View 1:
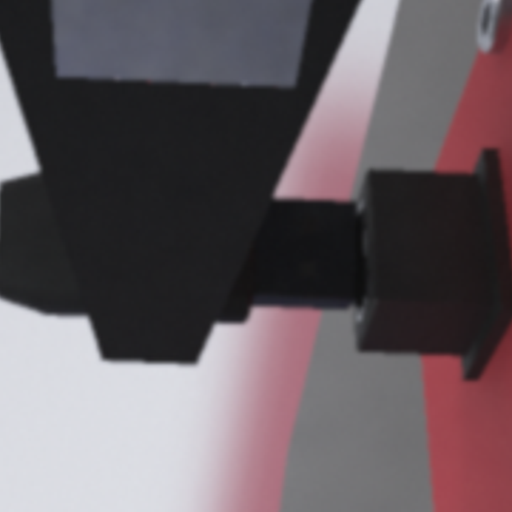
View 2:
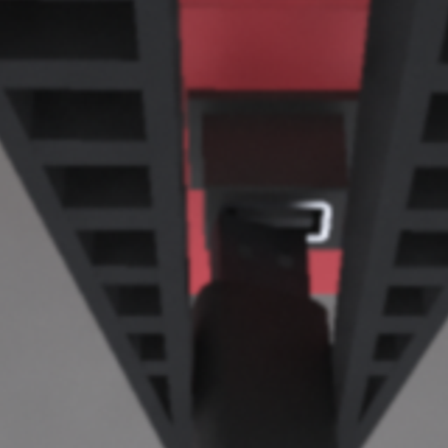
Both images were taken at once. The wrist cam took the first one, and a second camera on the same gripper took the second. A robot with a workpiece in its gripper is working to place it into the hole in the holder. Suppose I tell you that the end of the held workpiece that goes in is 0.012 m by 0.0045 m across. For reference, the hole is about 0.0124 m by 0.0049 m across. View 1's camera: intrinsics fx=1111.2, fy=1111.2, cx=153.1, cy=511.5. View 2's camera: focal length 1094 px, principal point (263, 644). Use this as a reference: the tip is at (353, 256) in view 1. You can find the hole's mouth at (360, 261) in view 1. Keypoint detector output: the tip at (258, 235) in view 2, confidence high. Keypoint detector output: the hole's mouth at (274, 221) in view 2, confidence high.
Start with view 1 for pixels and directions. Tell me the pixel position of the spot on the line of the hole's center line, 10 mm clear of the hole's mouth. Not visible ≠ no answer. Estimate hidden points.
(273, 257)
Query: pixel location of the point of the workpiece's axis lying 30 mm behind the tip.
(98, 244)
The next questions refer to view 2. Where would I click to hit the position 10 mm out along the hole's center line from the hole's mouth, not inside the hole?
(277, 283)
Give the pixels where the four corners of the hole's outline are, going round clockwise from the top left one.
(225, 206), (325, 207), (321, 236), (225, 236)
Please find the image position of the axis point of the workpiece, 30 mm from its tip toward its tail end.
(265, 428)
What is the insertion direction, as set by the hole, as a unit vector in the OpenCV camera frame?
[-0.03, -0.91, 0.41]
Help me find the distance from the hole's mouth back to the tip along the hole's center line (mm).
0.4 mm
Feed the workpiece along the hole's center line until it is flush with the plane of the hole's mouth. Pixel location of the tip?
(258, 232)
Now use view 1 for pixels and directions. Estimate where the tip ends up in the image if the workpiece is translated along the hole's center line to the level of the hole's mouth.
(356, 256)
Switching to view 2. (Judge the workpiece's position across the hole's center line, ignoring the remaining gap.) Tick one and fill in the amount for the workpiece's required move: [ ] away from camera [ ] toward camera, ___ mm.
Toward camera, 1.7 mm
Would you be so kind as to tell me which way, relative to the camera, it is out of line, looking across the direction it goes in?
Away from the camera
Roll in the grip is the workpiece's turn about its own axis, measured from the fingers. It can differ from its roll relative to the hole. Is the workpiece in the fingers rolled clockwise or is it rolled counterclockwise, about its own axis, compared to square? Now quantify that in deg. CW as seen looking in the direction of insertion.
Clockwise, 17°
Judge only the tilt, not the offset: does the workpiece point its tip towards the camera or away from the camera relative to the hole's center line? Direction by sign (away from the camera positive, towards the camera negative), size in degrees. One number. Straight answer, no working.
1
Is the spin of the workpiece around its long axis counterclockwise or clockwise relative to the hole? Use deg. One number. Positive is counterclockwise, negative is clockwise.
-17
